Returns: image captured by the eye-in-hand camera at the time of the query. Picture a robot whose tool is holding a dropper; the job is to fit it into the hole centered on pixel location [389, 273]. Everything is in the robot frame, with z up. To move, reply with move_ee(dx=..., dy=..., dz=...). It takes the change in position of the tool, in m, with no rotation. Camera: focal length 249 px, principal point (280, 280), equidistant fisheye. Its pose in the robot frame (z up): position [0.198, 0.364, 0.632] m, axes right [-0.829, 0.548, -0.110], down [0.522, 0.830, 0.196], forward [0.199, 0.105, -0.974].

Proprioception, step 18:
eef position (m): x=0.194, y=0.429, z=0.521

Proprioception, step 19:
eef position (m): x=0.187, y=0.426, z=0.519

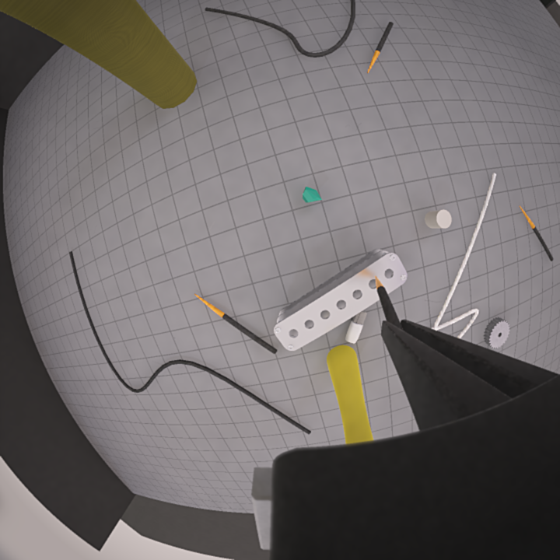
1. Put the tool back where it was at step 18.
move_ee(dx=0.007, dy=0.003, dz=0.002)
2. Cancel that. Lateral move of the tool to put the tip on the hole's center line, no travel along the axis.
move_ee(dx=-0.013, dy=0.005, dz=0.000)
